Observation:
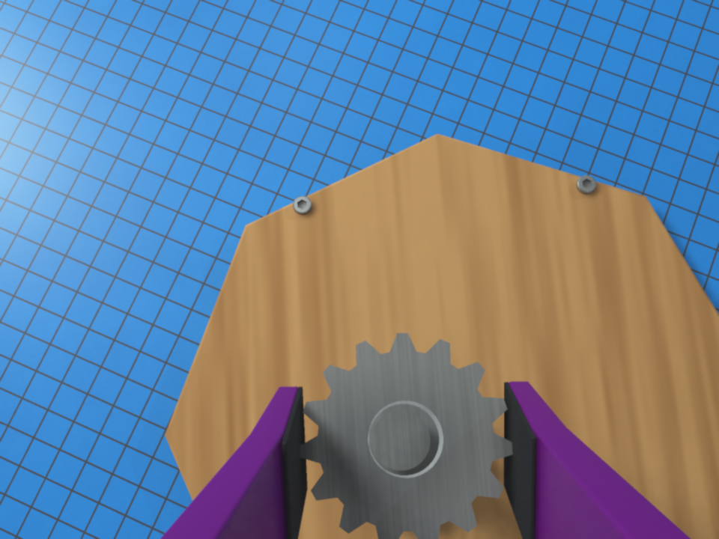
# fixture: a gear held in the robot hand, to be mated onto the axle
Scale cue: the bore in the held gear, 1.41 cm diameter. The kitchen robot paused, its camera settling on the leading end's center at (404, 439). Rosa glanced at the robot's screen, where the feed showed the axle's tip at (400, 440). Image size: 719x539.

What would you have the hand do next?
It's lined up and straight, so guide it straight on.
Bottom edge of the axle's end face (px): (401, 470)
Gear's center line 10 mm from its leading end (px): (405, 438)
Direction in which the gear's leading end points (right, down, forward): [0.03, 0.23, 0.97]
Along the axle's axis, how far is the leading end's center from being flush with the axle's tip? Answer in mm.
Can't tell exactly from nearly end-on: about 12 to 31 mm. A look from the side would help.
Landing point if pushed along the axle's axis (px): (400, 439)
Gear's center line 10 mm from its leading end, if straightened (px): (405, 438)
